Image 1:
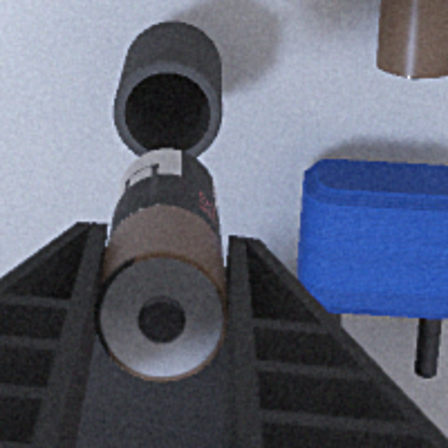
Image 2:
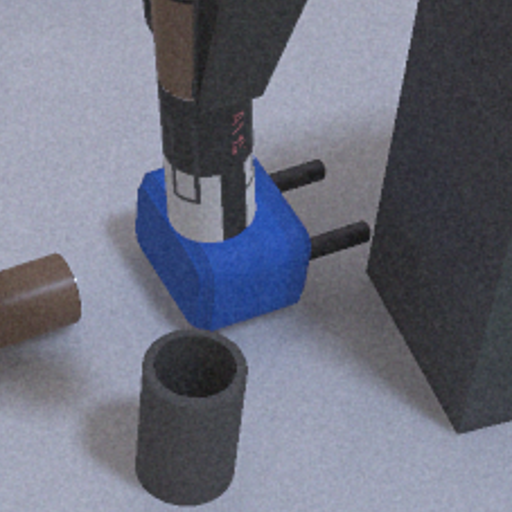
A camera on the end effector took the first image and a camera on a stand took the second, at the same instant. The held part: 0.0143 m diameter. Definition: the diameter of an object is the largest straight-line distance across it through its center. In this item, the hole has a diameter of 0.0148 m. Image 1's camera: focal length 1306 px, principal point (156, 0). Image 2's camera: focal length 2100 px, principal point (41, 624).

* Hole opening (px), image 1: (167, 113)
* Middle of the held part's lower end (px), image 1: (167, 197)
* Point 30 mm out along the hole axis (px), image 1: (160, 175)
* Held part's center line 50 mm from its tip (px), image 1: (161, 317)
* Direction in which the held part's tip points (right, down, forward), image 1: [0.02, -0.10, 0.99]
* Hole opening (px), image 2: (195, 366)
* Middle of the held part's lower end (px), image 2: (211, 211)
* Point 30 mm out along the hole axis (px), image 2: (207, 246)
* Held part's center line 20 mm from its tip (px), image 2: (206, 121)
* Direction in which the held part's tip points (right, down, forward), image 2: [0.11, 0.53, 0.84]
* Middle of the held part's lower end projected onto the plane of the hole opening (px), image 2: (196, 359)
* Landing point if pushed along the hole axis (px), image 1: (174, 119)

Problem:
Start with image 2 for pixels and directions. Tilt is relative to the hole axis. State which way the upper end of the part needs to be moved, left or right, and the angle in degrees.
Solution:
Right, 6 degrees

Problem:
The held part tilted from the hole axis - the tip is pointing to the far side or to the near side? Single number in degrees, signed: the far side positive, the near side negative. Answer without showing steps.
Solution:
2

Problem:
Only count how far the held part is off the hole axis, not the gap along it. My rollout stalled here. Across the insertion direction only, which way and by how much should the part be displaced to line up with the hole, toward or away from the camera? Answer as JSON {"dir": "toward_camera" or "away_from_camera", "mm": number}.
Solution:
{"dir": "toward_camera", "mm": 2}

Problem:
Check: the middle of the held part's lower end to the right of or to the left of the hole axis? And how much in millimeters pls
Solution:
0 mm

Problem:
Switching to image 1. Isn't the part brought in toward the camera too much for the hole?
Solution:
No

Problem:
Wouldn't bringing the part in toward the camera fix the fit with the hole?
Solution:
Yes
